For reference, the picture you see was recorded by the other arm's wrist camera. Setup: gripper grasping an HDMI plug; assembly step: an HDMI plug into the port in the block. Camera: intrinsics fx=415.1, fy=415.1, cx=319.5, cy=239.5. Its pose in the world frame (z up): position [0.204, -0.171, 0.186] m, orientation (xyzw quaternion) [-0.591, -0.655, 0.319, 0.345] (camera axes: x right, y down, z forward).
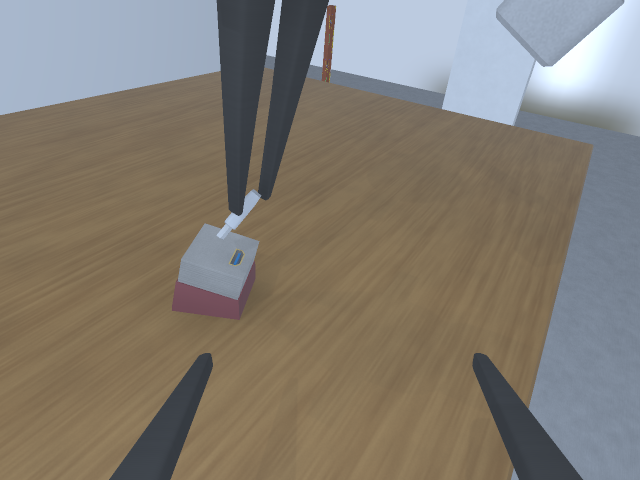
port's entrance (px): (237, 257)
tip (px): (221, 236)
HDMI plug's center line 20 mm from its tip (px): (243, 209)
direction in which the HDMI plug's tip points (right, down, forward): [-0.65, 0.76, 0.08]
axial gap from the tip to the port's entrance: 14.1 mm
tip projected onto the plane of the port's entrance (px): (217, 254)
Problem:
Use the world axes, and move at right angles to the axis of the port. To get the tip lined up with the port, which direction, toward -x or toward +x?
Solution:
-x
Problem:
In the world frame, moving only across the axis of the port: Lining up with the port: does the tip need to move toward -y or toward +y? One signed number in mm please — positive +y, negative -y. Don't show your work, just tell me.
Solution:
11.5
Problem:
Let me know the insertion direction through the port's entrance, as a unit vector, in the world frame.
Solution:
[-0.01, -0.23, -0.97]
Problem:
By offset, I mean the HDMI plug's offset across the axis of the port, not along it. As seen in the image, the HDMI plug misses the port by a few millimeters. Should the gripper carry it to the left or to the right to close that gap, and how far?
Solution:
To the right, 12.0 mm
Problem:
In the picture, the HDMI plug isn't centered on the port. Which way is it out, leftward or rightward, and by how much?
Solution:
Leftward, 12.0 mm
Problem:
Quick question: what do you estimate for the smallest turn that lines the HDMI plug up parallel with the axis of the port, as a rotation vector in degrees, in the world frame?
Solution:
[24, 24, -6]
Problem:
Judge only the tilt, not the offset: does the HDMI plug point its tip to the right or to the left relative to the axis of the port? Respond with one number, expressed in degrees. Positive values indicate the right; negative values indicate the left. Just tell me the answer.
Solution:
-25
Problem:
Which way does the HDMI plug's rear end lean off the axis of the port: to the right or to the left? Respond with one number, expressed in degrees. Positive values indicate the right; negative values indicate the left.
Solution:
25
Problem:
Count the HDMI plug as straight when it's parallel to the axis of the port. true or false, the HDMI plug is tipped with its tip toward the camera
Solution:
true
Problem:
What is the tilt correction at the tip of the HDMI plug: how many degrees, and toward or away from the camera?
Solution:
23° away from the camera
